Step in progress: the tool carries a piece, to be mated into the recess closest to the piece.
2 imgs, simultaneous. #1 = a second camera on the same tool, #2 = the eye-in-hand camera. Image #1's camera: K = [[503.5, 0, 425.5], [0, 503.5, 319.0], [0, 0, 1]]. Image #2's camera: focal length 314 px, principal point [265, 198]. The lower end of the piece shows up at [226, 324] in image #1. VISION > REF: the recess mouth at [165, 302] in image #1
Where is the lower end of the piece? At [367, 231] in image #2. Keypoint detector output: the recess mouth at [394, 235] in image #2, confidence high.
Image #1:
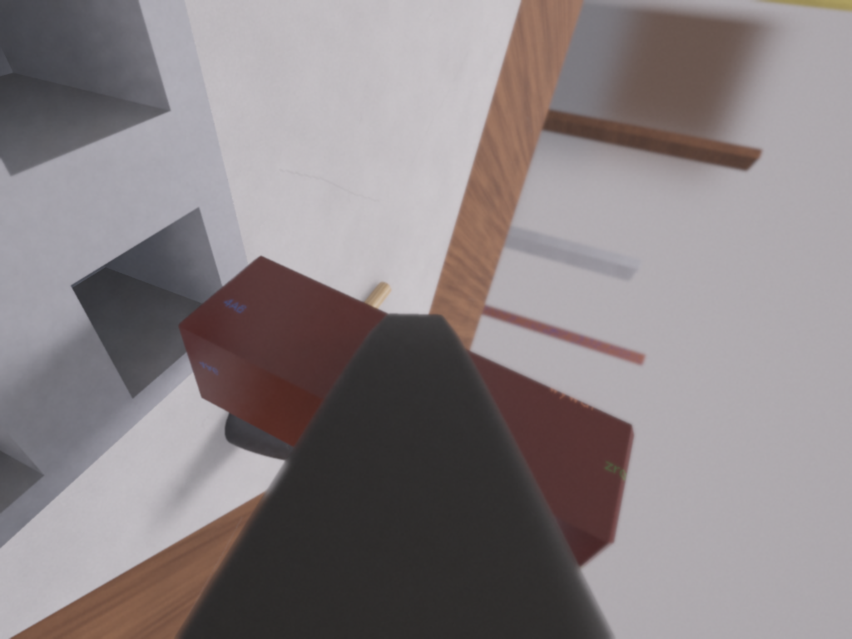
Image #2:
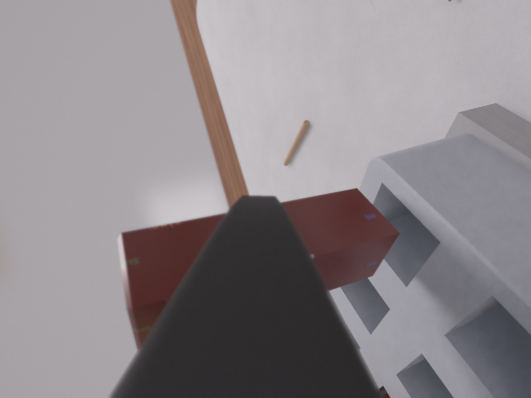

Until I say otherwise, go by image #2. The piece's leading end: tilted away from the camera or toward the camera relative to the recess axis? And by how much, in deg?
Away, 7 degrees
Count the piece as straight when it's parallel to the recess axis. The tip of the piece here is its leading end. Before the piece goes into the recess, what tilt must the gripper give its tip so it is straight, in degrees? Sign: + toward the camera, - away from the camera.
+7°
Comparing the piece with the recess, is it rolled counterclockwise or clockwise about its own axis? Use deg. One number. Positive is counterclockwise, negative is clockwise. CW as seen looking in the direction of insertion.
3
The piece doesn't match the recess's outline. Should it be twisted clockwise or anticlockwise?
clockwise
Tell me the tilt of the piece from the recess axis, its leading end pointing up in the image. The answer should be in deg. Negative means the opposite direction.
-4
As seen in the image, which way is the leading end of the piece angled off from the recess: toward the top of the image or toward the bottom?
bottom
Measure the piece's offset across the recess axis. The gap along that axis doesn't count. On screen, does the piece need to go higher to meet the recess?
No
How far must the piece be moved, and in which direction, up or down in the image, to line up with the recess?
4 mm down
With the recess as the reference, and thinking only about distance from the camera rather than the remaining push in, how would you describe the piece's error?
Closer to the camera than the target
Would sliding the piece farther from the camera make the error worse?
No
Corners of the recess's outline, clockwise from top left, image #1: [70, 285], [199, 206], [230, 314], [132, 398]
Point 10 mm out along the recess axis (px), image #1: [218, 322]
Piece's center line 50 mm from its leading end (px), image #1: [531, 475]
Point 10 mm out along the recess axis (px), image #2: [364, 246]
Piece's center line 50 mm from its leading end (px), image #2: [177, 281]
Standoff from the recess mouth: 0.8 cm
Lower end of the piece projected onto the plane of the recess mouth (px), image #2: [392, 222]
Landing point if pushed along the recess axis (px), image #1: [183, 308]
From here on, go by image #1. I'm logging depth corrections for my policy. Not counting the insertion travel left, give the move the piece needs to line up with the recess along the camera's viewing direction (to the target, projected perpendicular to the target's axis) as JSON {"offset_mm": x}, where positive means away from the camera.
{"offset_mm": -4}
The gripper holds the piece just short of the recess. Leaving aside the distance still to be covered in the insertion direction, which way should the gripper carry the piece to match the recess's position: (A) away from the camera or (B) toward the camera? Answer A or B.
B
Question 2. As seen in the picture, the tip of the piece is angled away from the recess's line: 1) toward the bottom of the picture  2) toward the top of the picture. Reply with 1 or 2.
2
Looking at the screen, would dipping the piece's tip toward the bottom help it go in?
Yes
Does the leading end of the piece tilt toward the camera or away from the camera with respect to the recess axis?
Toward
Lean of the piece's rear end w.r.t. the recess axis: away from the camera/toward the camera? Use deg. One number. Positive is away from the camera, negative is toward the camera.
7
